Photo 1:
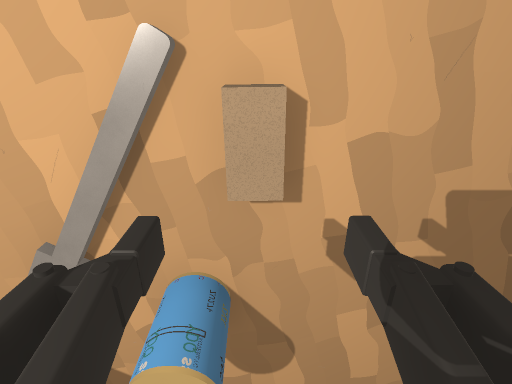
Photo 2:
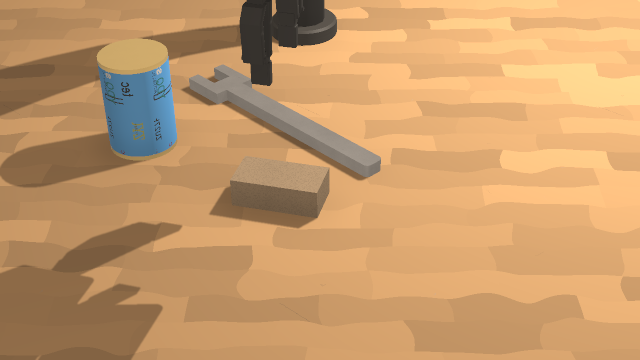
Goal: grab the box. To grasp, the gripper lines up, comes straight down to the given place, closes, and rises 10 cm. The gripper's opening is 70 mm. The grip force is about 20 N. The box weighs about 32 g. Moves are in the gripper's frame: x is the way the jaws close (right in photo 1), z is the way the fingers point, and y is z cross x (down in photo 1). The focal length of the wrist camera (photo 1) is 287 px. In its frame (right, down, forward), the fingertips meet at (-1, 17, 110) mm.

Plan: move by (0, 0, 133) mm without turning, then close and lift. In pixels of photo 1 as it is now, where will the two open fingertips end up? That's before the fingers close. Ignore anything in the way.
(211, 145) and (298, 145)

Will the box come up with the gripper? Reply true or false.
true

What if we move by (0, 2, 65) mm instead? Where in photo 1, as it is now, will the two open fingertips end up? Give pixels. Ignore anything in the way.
(195, 178) and (313, 178)

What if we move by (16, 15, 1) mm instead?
(208, 266) and (379, 266)

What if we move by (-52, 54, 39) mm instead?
(105, 277) and (226, 277)

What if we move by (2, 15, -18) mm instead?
(159, 301) and (361, 301)

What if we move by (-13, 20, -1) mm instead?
(137, 278) and (309, 278)

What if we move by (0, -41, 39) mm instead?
(175, 110) and (332, 110)

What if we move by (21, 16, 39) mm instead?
(227, 221) and (359, 221)

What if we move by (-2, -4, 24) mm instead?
(172, 199) and (327, 199)
